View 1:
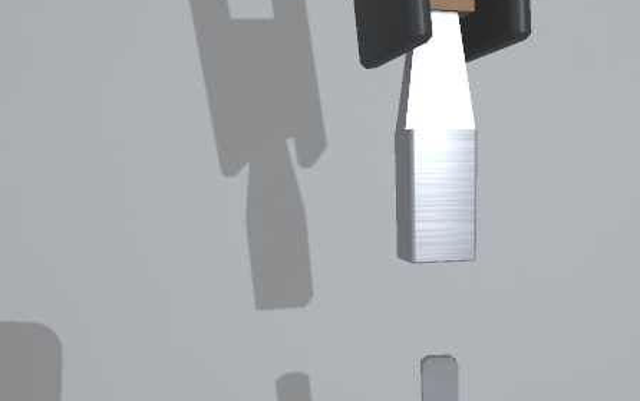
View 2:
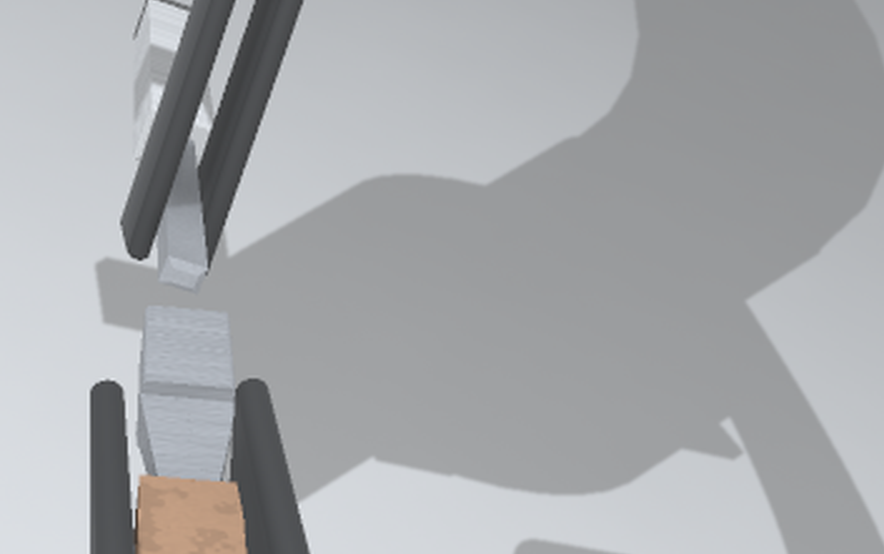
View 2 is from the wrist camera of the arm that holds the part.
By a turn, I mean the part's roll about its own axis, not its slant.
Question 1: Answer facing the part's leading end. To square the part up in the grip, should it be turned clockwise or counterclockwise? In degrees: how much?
4° clockwise
